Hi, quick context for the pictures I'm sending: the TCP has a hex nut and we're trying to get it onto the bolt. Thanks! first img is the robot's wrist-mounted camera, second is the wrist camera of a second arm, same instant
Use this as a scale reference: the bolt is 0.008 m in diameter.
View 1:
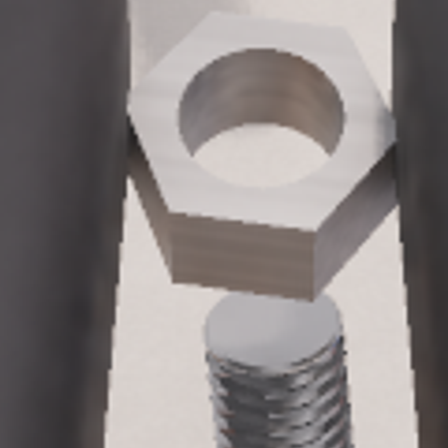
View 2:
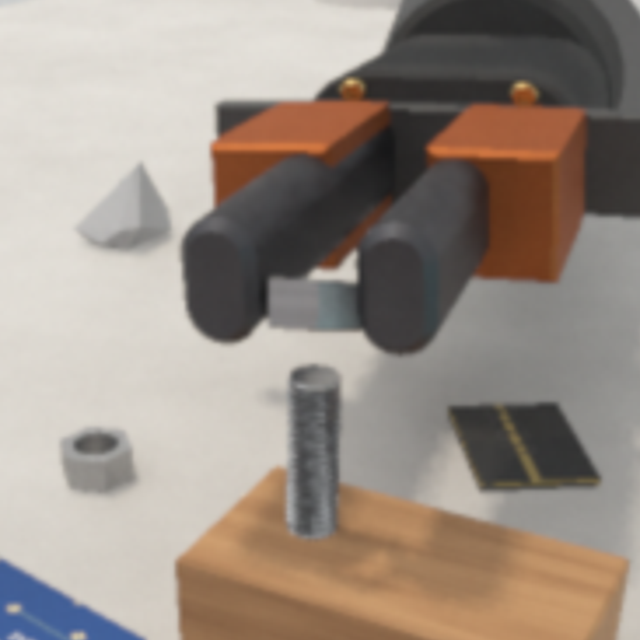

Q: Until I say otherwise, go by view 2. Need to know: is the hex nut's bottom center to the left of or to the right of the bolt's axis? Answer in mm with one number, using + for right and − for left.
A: 0
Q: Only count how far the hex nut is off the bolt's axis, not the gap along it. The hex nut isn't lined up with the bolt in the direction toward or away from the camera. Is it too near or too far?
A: Too near
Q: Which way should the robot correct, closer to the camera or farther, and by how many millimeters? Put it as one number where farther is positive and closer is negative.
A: +1 mm
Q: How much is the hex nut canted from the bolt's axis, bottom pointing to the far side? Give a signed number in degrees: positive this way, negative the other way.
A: -20
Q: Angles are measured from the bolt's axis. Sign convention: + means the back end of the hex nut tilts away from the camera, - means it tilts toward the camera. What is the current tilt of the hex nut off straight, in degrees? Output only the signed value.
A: +20
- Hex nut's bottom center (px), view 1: [261, 191]
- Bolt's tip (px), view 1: [272, 321]
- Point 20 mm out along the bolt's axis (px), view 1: [241, 7]
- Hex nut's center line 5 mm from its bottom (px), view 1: [261, 136]
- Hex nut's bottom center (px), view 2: [313, 328]
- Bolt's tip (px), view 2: [314, 375]
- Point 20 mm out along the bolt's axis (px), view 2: [317, 243]
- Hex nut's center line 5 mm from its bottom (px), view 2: [314, 292]
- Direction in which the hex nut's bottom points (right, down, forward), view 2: [-0.05, 0.98, 0.18]
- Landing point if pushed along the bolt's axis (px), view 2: [312, 378]
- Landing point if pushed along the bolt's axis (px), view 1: [272, 307]
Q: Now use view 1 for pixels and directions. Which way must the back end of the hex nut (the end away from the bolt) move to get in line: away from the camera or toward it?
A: Away from the camera
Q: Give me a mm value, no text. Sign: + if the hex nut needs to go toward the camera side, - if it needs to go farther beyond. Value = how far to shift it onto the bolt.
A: 1
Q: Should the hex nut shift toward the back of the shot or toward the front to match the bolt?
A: Toward the front
